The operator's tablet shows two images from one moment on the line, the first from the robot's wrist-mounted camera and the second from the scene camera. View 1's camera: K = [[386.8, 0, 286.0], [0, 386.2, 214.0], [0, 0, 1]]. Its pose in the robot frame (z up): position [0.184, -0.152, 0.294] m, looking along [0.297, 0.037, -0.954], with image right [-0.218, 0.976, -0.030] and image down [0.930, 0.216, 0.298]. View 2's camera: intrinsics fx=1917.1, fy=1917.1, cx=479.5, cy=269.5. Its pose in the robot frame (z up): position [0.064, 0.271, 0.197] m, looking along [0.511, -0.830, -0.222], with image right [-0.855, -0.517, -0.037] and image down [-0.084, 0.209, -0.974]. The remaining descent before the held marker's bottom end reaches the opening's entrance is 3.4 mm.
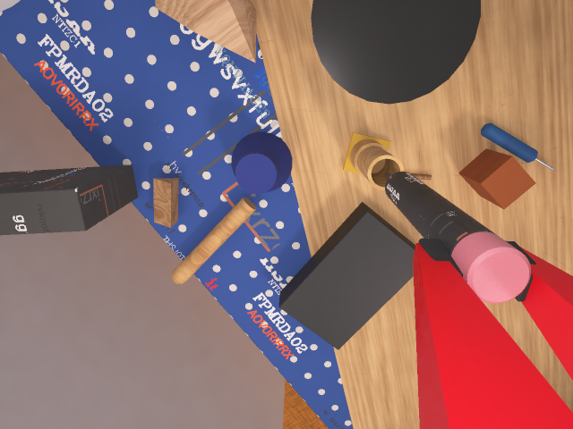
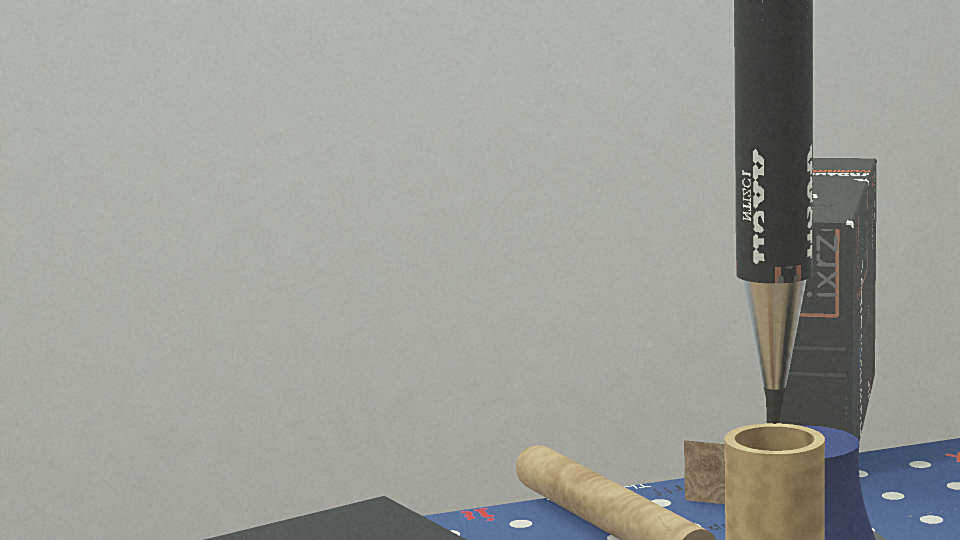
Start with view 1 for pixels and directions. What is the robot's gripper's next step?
It's lined up and straight, so push it straight in.
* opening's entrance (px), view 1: (385, 173)
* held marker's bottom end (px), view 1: (386, 174)
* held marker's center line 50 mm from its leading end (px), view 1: (410, 196)
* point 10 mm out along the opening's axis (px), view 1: (389, 176)
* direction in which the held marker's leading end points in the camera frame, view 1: [0.03, -0.30, 0.95]
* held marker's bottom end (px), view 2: (774, 422)
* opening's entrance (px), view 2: (774, 438)
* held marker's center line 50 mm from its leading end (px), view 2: (773, 190)
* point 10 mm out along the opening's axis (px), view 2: (774, 393)
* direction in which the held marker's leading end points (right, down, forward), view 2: [0.04, 0.97, 0.22]
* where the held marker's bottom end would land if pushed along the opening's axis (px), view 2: (774, 438)
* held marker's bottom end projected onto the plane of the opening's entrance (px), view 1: (385, 173)
